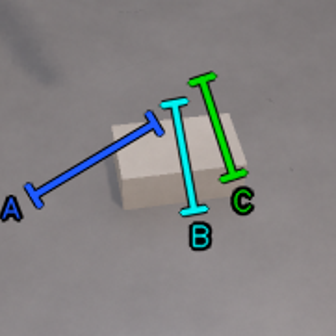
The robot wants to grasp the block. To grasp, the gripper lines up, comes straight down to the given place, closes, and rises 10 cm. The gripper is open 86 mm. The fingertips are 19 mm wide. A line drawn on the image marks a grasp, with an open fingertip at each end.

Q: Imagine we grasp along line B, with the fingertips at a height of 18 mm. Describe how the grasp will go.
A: It's held firmly, and lifts cleanly.
